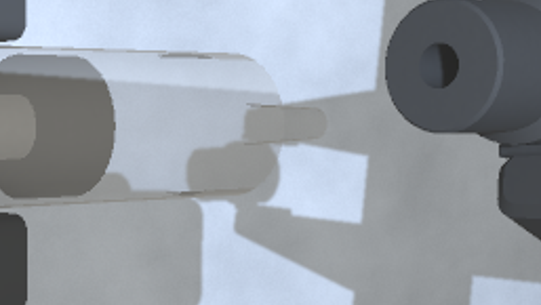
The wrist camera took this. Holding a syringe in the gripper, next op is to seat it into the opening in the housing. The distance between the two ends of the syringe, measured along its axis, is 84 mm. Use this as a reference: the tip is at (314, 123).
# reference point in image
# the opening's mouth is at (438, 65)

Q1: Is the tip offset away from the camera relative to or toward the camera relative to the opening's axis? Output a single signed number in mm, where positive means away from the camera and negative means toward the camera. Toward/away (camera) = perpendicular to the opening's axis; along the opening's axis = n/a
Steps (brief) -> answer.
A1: Tip at (314, 123), opening at (438, 65)
Gap along the axis ≈ 12.4 mm
Pushed straight in, it lands at (392, 121)
Its miss has a component of 45.1 px away from the camera
Scale that way ≈ 7.57 px/mm
Offset = 45.1 / 7.57 = 6.0 mm
Answer: 6.0
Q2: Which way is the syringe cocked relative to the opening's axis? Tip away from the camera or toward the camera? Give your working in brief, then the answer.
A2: If it were straight, the syringe would be seen about 43° from end-on
It's seen about 41° from end-on
Its back end leans 43 - 41 = 2° toward the camera, so its tip points away from the camera
Answer: Away
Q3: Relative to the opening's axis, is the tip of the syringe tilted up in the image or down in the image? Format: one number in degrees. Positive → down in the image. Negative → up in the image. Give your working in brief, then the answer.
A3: Tip at (314, 123)
30 mm back along its center line: (98, 125)
If it were straight, that would be at (90, 128)
The difference has a component of 3.2 px up in the image
At about 10.38 px/mm, that's 3.2 / 10.38 = 0.3 mm
Its back end leans asin(0.3 / 30) = 1° that way, so its tip points down in the image
Answer: 1
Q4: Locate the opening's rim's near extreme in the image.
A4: (458, 65)
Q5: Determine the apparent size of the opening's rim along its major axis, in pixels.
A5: 46 px
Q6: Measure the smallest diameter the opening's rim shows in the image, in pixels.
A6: 39 px
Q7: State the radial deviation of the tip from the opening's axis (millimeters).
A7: 8.6 mm
